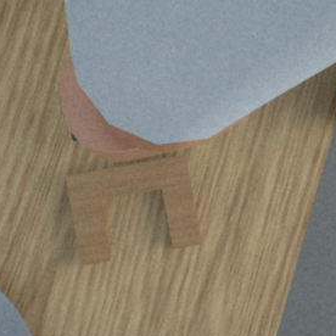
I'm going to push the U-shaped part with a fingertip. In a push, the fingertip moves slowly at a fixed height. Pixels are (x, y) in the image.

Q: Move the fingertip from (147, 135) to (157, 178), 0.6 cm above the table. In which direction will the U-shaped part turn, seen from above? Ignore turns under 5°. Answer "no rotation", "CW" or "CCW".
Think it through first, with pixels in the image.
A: In the image, it goes mostly down.
The center of mass is at (132, 201).
The push's line passes right of the center of mass.
Pushing down, right of the center of mass, turns it clockwise.
Answer: CW
